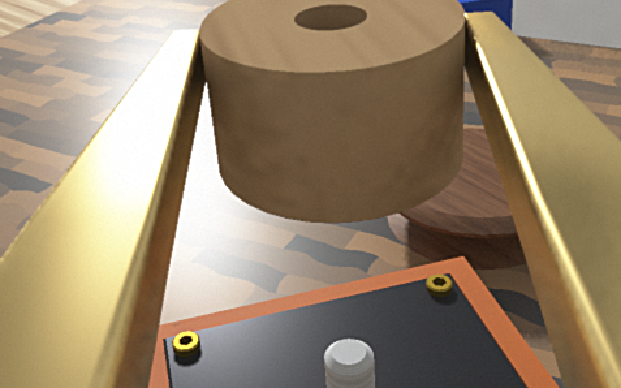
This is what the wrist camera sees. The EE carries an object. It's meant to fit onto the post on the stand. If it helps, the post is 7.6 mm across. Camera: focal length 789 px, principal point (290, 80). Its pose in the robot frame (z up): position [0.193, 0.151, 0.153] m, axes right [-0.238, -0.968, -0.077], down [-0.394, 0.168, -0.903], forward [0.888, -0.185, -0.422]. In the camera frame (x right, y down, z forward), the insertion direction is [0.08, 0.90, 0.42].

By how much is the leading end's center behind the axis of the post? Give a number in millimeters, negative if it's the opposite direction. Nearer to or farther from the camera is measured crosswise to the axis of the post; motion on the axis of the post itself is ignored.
-1

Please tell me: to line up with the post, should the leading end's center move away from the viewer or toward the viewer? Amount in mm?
1 mm away

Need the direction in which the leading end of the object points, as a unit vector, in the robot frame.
[0.00, 0.00, -1.00]

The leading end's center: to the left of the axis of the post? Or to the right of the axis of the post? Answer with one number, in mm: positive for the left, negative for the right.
0

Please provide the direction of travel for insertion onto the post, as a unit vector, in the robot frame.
[0.00, 0.00, -1.00]

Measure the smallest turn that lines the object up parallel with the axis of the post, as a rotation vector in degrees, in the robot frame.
[0, 0, 0]

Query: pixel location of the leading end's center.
(339, 152)

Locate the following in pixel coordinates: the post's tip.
(348, 351)

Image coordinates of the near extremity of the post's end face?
(349, 364)

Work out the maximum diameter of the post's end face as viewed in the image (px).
35

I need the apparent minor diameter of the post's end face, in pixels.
25

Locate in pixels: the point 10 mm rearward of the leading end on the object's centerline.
(334, 85)

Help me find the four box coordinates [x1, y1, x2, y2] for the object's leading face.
[218, 98, 463, 224]

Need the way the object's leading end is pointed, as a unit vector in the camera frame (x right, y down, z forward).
[0.08, 0.90, 0.42]

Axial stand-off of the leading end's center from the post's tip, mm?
36 mm

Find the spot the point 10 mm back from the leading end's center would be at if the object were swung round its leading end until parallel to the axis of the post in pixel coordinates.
(335, 85)

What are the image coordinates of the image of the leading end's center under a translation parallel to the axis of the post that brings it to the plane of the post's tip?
(350, 353)
